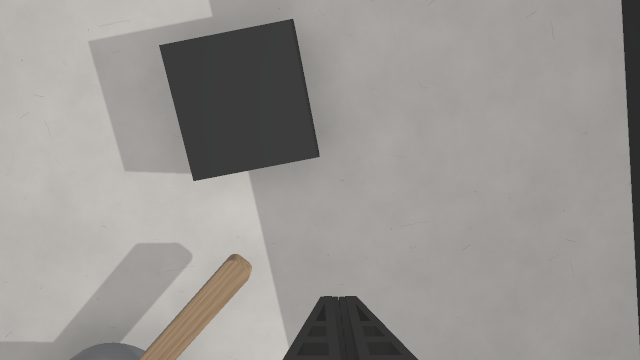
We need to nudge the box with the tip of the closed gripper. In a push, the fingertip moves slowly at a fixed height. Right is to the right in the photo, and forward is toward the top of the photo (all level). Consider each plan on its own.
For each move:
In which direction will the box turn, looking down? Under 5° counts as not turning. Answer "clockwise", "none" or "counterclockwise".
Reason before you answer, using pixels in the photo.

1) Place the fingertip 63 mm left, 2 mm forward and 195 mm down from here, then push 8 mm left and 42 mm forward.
Center of mass: (244, 102)
Path: (247, 189) to (235, 138)
Looking along the push, its line passes 14 mm left of the center of mass.
Pushing on the left turns it clockwise.
Answer: clockwise

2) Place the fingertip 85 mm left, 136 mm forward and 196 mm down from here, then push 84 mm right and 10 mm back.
Center of mass: (244, 102)
Path: (212, 18) to (323, 32)
Looking along the push, its line passes 60 mm left of the center of mass.
Pushing on the left turns it clockwise.
Answer: clockwise
